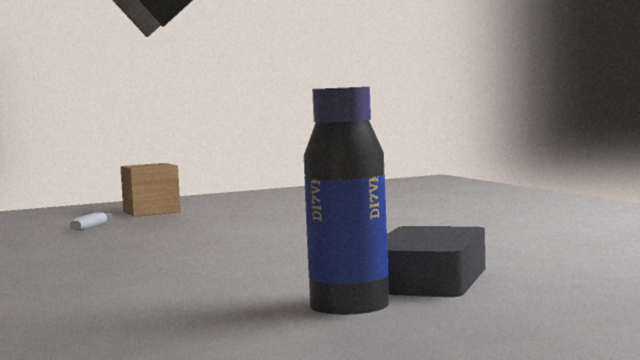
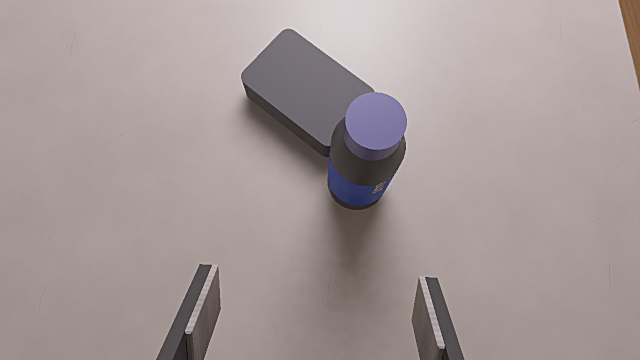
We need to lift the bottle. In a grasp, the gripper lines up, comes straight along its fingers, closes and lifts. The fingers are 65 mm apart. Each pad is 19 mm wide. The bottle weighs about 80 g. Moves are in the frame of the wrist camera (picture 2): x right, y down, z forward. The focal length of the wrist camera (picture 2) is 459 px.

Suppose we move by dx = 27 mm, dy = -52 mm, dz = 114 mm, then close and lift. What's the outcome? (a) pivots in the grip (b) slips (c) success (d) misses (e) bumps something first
c

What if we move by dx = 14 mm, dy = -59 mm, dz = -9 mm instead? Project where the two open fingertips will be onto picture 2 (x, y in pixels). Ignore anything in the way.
(257, 104) and (464, 115)

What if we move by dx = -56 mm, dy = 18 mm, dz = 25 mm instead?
(89, 319) and (256, 328)

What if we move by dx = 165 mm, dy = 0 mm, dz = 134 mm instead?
(530, 237) and (635, 243)

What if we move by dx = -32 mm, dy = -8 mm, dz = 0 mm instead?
(124, 262) and (319, 273)
